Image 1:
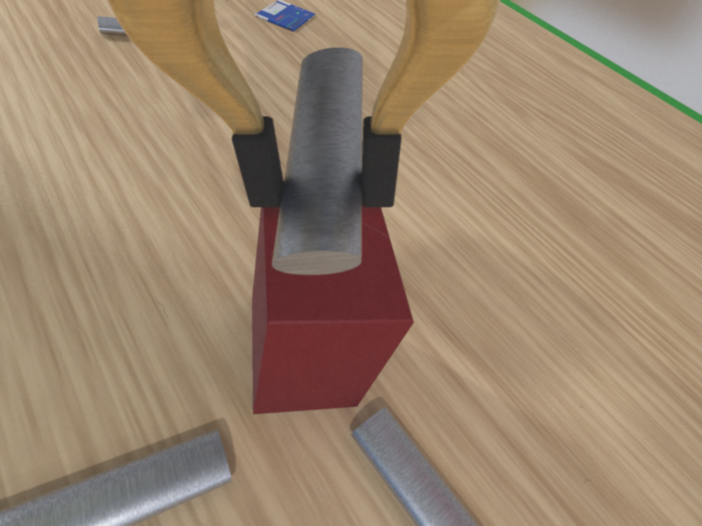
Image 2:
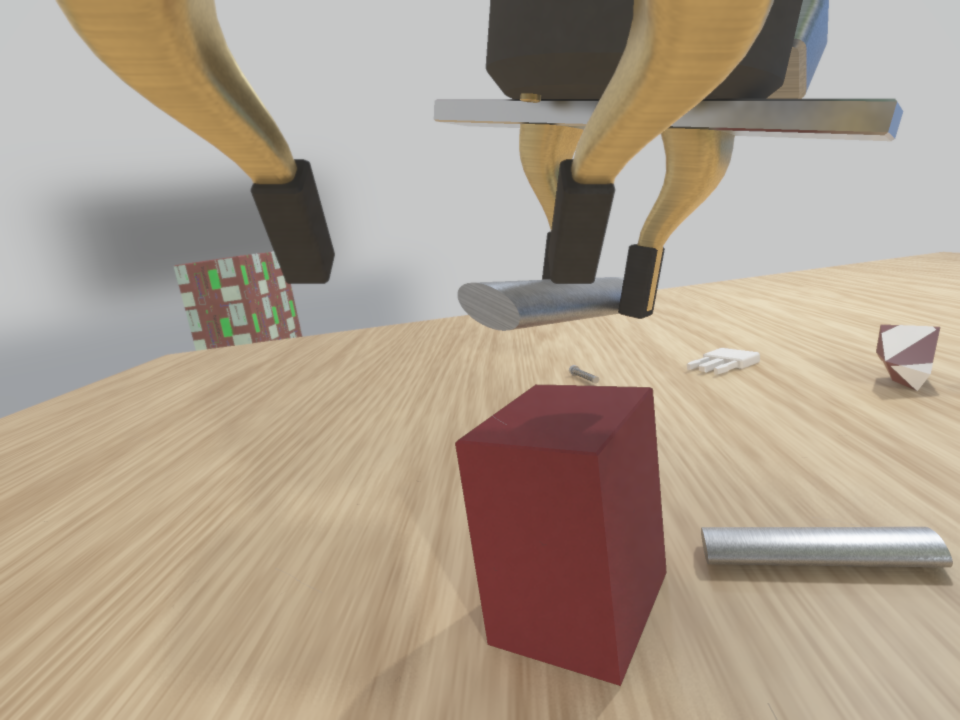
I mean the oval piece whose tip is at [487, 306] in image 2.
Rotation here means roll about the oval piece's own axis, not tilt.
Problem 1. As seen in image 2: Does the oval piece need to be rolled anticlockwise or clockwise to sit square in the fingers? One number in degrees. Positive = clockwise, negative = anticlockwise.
-9.0
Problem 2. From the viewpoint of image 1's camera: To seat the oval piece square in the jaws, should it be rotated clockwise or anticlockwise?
Clockwise
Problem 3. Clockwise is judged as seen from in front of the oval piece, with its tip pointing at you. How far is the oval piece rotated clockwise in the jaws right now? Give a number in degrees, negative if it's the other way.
9.0
